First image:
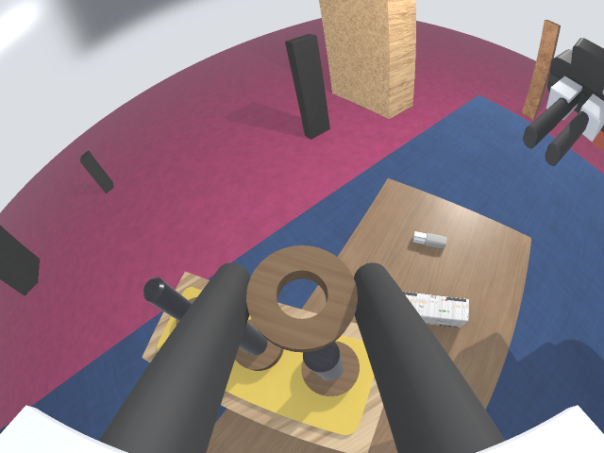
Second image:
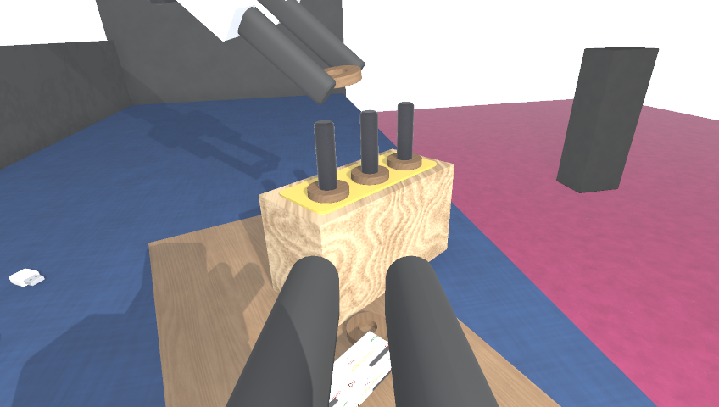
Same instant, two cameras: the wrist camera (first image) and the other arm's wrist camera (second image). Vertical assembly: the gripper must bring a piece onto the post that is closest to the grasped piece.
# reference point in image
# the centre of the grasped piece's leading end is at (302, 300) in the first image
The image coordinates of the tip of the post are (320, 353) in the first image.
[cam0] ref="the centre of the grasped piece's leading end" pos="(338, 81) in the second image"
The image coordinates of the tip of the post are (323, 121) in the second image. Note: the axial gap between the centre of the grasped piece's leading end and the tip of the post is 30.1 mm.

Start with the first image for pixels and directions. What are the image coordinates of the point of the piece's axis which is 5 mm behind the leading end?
(302, 296)

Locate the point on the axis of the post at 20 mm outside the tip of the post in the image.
(314, 344)

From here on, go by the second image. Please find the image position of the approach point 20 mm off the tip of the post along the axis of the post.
(321, 95)

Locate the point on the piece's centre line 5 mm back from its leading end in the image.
(337, 74)

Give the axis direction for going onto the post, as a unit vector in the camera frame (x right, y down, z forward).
[0.02, 0.90, 0.43]

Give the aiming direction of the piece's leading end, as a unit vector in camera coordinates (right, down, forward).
[0.13, 0.83, 0.54]

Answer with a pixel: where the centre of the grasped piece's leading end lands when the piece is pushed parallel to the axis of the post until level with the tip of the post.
(340, 122)

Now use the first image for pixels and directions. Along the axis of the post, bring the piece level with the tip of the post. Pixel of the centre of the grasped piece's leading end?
(313, 324)

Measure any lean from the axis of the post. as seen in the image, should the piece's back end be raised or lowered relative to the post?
it should be raised.

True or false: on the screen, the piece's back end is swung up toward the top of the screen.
False

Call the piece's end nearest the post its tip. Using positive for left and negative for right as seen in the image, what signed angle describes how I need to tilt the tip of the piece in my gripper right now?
-10°

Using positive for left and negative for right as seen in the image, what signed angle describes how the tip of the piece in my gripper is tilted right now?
10°

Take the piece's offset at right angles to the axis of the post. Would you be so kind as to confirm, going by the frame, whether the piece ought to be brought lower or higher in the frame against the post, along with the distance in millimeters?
Lower, 13.2 mm

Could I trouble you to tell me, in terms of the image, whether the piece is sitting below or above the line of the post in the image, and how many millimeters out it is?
Above, 13.2 mm
